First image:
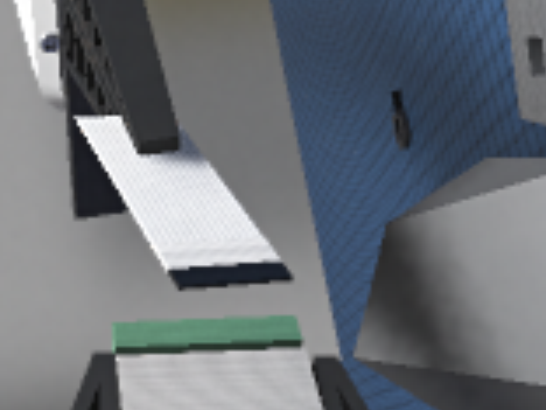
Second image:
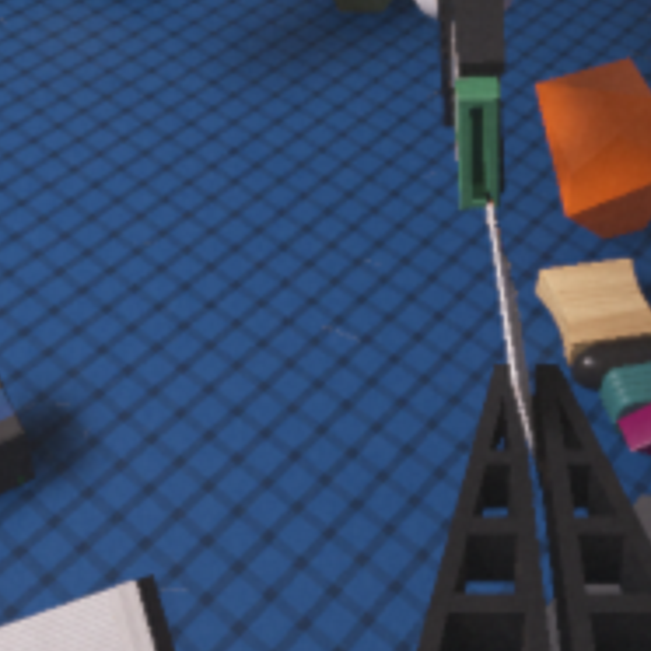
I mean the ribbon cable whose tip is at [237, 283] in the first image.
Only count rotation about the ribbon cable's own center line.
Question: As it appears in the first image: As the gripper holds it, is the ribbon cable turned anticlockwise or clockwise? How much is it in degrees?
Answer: 14° clockwise

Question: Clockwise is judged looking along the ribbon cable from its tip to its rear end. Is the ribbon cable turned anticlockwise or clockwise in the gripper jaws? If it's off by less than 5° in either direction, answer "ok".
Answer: clockwise

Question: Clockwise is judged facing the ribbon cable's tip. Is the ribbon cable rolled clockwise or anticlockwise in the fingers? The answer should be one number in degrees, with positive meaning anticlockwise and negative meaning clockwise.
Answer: -14

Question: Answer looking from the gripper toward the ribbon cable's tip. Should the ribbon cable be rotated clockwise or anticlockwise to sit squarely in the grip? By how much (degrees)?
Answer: 14° clockwise
